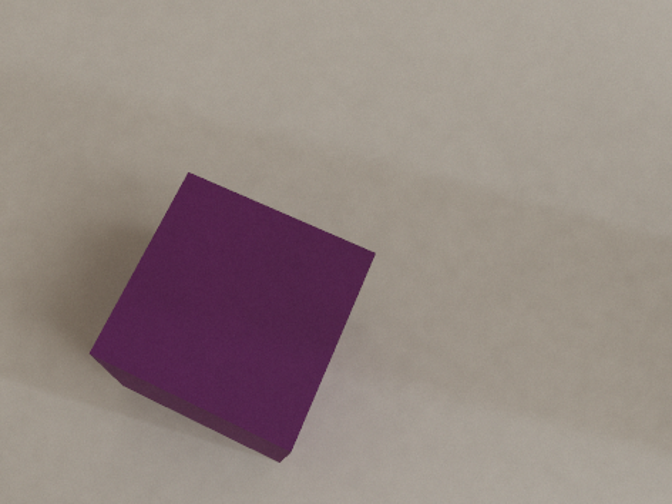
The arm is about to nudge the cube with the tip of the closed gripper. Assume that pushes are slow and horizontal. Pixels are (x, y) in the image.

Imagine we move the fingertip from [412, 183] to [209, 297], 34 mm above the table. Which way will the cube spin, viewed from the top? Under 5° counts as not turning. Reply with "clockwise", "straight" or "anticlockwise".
anticlockwise
